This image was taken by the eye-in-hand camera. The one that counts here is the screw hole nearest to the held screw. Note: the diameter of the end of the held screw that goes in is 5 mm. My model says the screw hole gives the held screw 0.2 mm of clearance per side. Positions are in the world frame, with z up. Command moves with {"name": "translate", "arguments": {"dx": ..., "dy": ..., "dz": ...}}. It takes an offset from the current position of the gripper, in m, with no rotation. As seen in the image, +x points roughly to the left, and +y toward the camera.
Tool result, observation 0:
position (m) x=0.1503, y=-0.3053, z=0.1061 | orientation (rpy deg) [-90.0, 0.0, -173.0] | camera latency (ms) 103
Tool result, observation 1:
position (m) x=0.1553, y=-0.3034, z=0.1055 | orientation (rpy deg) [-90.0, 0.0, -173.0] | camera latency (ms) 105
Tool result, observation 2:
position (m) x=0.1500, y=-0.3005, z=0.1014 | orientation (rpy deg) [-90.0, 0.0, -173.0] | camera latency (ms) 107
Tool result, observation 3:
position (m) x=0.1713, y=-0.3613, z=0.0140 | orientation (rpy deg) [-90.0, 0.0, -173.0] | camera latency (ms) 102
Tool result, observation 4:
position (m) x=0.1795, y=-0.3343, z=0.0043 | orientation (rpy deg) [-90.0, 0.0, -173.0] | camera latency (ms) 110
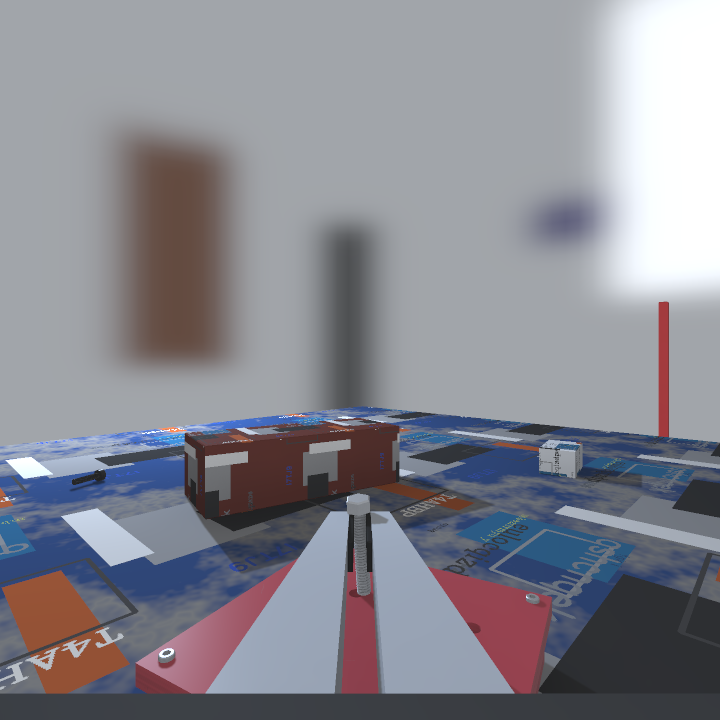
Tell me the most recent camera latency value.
110 ms
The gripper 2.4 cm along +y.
{"name": "translate", "arguments": {"dx": 0.0000, "dy": 0.0240, "dz": 0.0000}}
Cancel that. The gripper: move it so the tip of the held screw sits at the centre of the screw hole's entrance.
{"name": "translate", "arguments": {"dx": 0.0026, "dy": 0.0005, "dz": -0.0004}}
